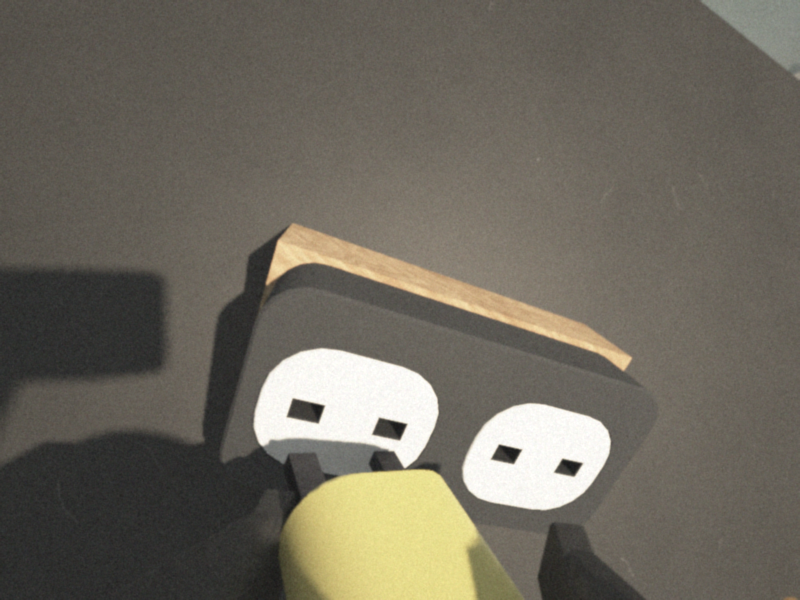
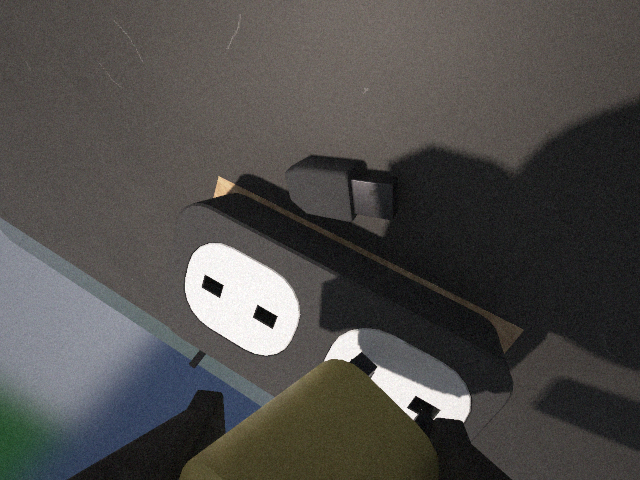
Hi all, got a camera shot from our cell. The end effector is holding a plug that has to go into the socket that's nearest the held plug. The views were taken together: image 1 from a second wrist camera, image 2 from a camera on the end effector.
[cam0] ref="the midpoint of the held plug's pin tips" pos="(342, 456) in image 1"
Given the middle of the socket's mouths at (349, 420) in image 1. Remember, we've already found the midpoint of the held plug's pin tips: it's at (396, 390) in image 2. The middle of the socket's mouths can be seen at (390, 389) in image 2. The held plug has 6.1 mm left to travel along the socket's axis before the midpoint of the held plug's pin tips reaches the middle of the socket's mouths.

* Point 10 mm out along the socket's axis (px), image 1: (349, 448)
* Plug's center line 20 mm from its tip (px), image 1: (374, 528)
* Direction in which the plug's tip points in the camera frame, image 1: [-0.46, -0.42, 0.78]
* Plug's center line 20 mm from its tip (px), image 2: (361, 433)
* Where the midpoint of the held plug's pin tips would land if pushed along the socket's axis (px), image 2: (398, 376)
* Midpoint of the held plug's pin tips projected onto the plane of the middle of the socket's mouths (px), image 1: (342, 439)

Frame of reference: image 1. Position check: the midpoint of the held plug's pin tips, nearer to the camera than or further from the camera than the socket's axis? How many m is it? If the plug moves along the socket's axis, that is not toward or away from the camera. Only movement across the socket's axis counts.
Further, 0.006 m

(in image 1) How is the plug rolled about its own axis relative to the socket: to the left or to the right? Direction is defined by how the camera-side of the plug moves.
Right

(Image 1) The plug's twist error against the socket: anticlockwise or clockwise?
The twist error is clockwise.

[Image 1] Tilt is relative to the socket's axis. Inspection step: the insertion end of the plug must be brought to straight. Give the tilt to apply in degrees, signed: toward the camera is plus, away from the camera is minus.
-5°

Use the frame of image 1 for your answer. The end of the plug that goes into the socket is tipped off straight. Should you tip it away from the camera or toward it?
away

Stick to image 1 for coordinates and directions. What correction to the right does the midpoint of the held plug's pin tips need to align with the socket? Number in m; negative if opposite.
0.002

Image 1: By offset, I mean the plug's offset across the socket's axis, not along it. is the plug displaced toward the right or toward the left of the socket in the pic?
toward the left

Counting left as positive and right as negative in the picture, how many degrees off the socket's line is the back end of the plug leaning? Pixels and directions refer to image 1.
-19°

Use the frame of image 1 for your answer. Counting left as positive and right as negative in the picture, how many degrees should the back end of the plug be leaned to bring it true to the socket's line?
19°

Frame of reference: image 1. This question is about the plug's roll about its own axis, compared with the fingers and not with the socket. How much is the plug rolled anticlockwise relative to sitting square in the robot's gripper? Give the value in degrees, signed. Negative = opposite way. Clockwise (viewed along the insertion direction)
-23
